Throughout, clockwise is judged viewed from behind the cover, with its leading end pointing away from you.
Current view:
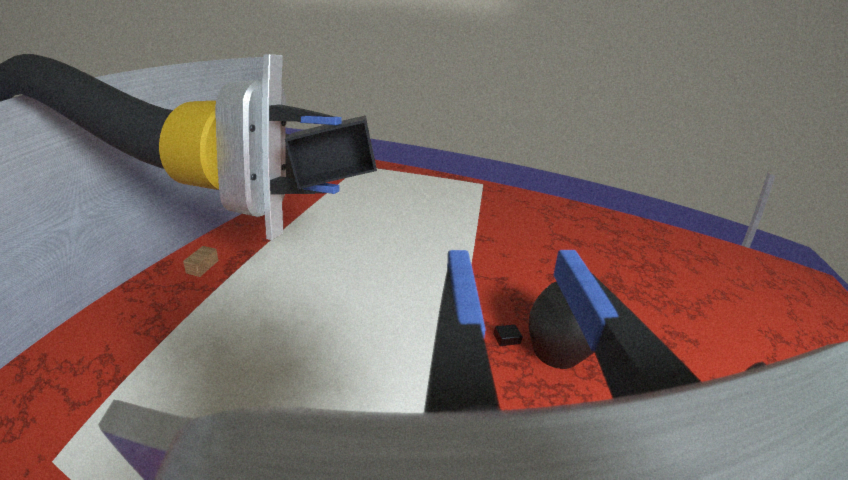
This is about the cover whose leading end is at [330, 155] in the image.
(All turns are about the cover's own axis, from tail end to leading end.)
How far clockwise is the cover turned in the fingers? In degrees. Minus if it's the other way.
+15
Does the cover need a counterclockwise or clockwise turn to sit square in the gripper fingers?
counterclockwise
